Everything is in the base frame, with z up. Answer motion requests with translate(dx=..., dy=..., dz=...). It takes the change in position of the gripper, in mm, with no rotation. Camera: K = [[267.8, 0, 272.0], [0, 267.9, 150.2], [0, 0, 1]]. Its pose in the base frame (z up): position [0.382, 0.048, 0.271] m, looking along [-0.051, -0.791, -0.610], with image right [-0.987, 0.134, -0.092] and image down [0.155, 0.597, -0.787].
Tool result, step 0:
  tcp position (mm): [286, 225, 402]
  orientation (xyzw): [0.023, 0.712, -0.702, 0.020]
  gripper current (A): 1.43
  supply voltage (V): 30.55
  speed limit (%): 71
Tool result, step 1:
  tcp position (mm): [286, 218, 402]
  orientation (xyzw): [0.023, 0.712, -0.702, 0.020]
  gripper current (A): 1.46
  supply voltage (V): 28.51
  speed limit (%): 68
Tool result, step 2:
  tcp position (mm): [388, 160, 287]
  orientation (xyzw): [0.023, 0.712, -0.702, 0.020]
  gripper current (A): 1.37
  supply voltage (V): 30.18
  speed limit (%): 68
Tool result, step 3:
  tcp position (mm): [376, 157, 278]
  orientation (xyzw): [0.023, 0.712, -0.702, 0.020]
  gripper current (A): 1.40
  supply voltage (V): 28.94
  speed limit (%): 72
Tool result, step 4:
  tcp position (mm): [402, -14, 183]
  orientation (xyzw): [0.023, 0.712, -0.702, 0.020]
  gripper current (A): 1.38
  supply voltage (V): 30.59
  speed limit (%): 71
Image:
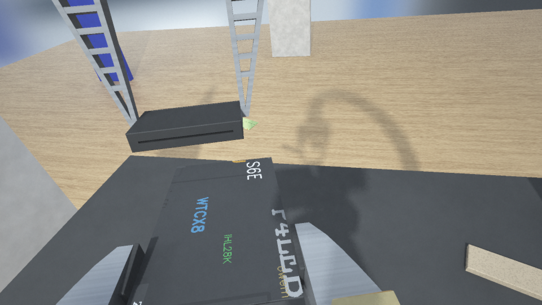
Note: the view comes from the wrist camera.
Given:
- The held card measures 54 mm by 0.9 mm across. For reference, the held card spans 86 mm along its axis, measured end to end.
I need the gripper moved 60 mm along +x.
translate(dx=60, dy=0, dz=0)

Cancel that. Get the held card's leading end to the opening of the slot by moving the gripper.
translate(dx=20, dy=-12, dz=13)

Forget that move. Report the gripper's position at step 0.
[286, 225, 402]

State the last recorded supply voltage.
30.59 V
